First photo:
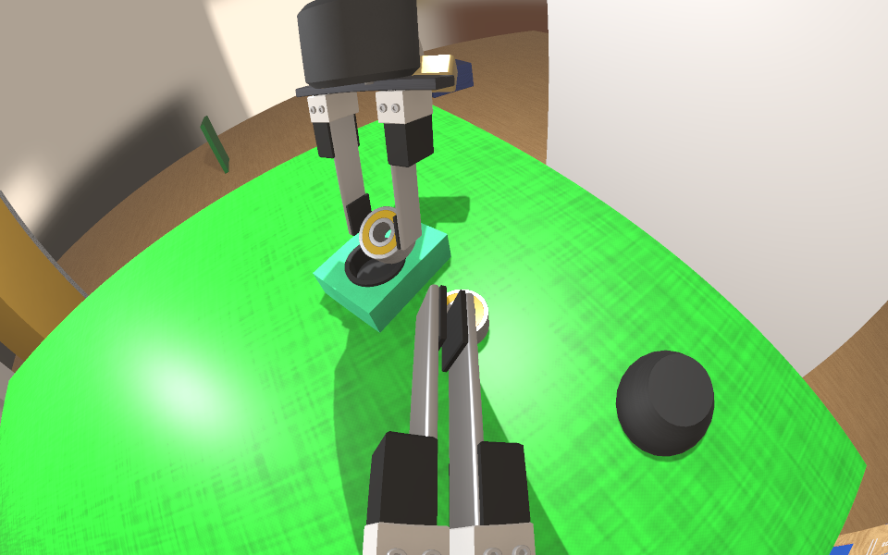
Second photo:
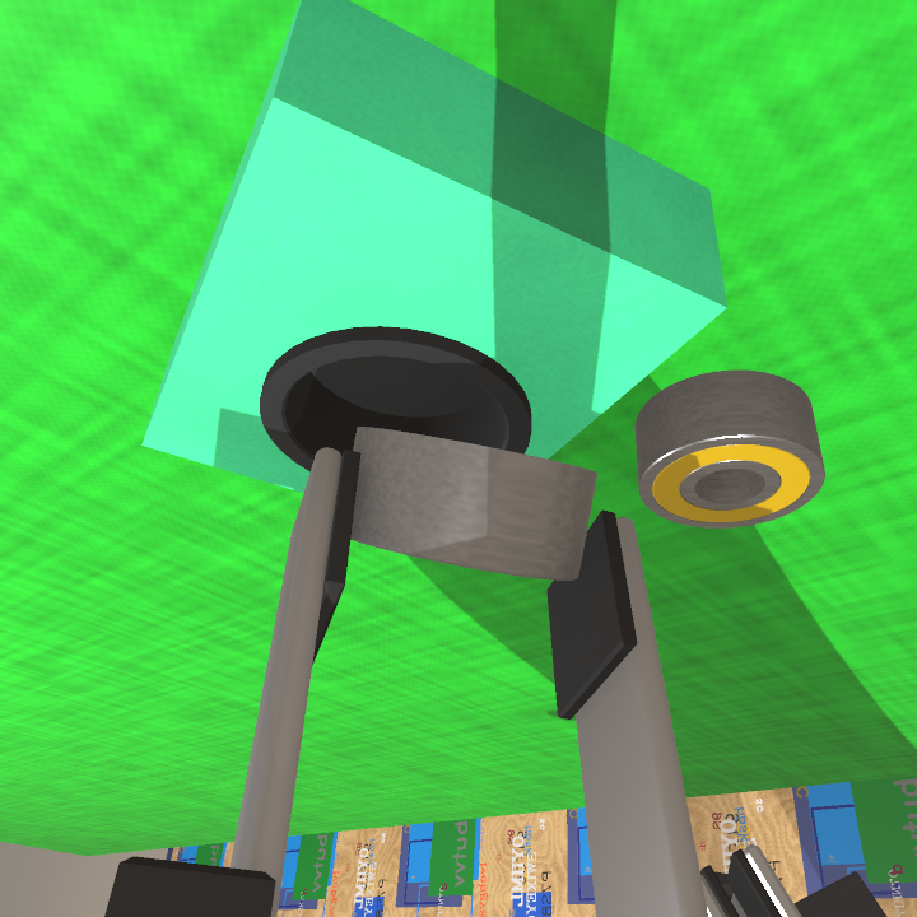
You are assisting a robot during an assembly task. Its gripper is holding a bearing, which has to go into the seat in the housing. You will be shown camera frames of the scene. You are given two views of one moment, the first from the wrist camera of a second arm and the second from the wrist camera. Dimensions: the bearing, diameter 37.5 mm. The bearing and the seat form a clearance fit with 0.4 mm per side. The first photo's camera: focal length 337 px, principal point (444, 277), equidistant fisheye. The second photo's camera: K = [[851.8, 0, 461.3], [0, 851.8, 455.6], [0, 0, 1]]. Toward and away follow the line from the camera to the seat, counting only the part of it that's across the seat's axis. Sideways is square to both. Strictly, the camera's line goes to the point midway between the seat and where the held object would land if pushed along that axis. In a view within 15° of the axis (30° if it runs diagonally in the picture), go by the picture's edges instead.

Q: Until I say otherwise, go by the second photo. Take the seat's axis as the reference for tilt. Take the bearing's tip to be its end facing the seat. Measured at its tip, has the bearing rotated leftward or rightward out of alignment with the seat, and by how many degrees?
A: Rightward, 6°
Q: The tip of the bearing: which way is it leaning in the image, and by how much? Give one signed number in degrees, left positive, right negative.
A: -6°
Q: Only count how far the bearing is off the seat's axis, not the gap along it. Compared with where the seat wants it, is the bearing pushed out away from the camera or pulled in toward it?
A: Pulled in
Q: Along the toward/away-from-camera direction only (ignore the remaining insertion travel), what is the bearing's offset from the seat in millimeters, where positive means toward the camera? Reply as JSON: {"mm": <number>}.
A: {"mm": 12.3}
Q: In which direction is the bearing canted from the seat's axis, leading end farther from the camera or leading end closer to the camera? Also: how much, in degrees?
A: Closer, 31°
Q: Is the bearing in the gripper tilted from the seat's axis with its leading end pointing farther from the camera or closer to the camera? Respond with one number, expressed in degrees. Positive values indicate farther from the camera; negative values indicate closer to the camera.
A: -31
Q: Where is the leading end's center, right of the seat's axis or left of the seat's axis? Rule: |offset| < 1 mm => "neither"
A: Right
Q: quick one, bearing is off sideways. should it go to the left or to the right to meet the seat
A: to the left
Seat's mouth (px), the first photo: (374, 259)
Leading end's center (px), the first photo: (392, 238)
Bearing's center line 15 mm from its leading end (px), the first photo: (382, 232)
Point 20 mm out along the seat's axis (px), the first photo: (366, 240)
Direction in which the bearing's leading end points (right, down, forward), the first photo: [0.34, 0.16, 0.93]
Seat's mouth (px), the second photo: (395, 429)
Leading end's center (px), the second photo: (477, 451)
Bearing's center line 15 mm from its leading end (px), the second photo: (458, 546)
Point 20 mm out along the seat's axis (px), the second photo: (383, 531)
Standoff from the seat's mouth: 11.0 mm
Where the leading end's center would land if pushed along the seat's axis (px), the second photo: (480, 393)
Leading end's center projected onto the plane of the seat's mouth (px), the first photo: (396, 248)
